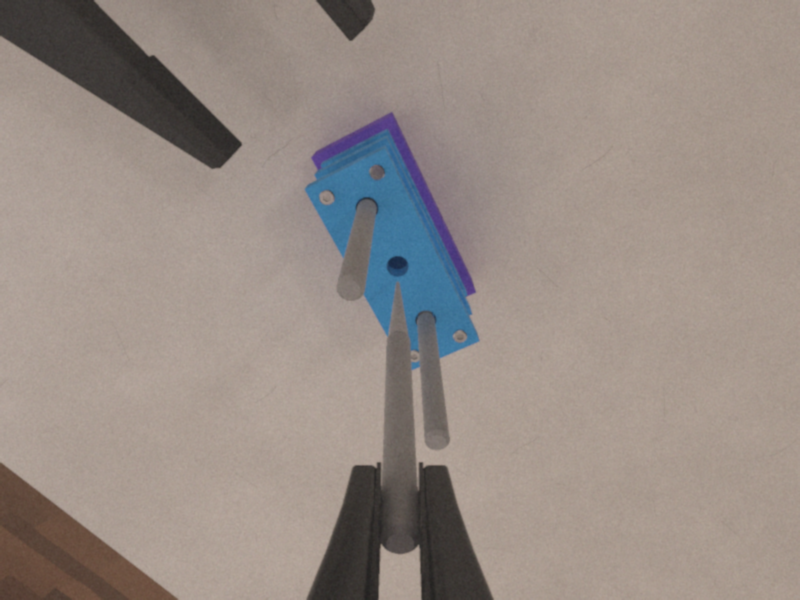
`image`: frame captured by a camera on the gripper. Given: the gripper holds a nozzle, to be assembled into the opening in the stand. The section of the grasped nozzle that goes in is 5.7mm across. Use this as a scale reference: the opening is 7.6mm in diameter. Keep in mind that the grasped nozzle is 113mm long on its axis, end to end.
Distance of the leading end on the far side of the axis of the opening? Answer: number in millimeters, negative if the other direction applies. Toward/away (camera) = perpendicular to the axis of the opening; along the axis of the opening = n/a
3
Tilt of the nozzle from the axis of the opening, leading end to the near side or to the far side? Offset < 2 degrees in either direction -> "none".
none
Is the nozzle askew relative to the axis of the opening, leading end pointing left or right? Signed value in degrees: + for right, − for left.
0
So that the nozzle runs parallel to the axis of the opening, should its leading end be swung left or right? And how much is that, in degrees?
0 degrees
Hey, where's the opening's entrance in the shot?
(397, 266)
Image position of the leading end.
(397, 283)
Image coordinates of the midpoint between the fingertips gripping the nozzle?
(400, 488)
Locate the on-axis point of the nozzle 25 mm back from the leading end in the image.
(398, 313)
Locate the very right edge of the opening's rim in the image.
(408, 266)
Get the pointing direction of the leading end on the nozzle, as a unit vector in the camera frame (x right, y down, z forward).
[-0.01, -0.39, 0.92]
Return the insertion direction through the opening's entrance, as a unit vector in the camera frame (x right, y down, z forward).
[0.00, -0.40, 0.92]
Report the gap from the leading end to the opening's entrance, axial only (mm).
7
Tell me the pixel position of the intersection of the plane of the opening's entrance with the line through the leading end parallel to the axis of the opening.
(397, 275)
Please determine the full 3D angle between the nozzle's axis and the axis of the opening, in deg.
1
